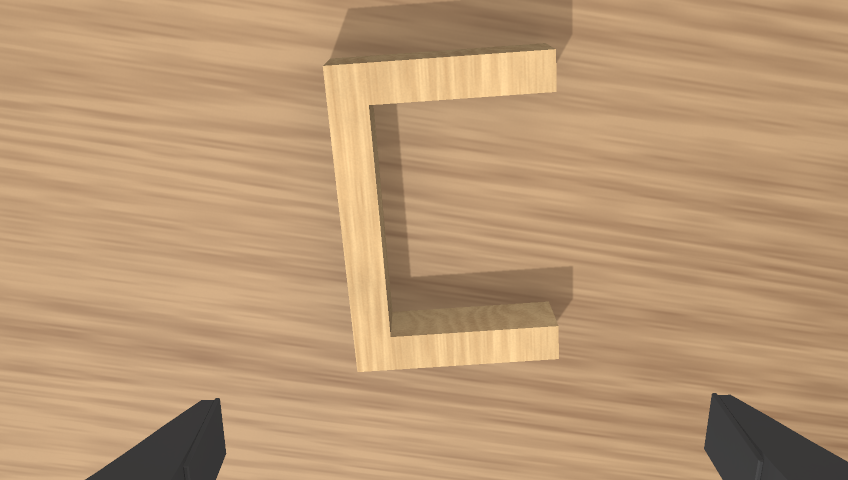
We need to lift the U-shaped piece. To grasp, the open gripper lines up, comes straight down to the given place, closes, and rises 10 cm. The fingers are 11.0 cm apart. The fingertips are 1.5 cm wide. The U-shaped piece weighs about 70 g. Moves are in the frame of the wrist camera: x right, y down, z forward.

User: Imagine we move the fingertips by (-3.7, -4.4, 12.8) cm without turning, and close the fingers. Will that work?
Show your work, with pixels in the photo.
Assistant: Open fingertips: (218, 235) and (493, 233)
Their height above the table: 3.7 cm
Way in: clear.
Between the pads: nothing. They close 1.1 cm short of it.
Answer: No

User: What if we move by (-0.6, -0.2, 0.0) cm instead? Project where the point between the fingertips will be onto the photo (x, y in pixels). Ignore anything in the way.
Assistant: (439, 413)

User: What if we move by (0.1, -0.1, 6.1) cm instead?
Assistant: (458, 372)
